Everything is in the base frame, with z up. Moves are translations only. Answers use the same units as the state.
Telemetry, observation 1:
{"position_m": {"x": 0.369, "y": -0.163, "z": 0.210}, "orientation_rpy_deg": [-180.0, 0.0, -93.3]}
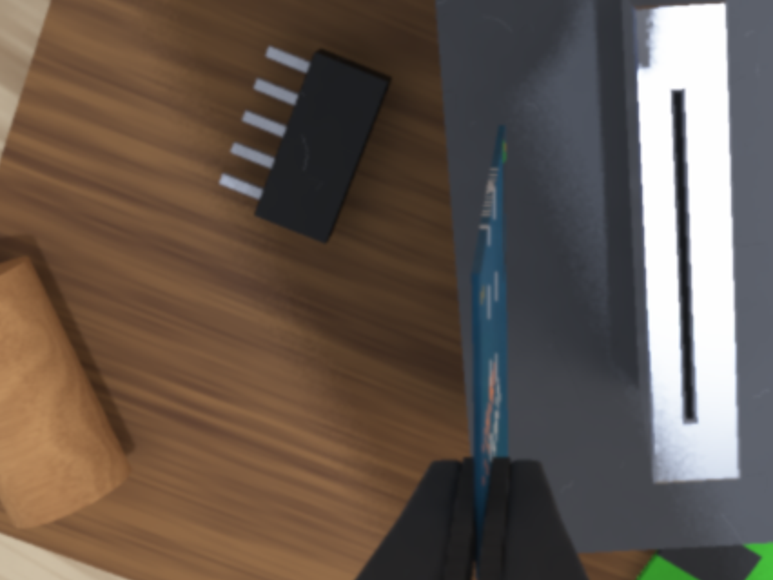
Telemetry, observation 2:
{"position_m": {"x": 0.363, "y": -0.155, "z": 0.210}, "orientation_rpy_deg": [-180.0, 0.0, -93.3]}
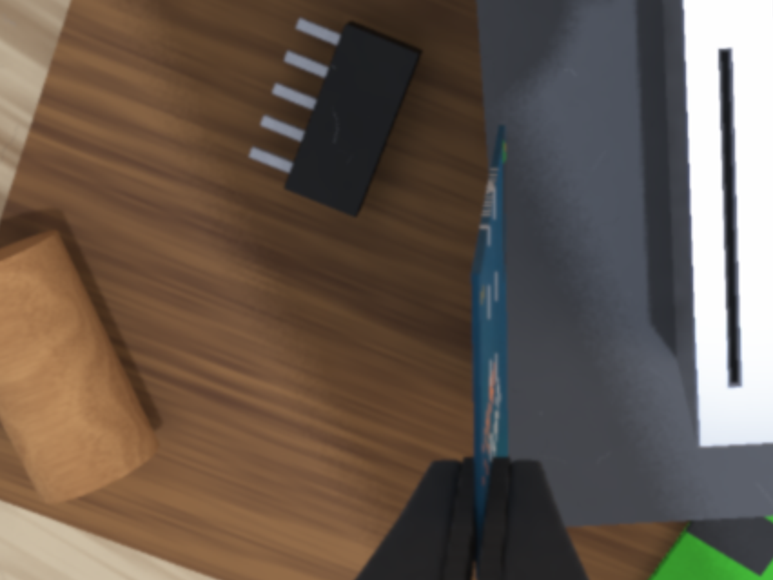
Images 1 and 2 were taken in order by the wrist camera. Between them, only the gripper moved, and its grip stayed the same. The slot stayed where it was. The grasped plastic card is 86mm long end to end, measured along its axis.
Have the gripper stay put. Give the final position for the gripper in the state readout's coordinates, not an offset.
{"x": 0.363, "y": -0.155, "z": 0.210}
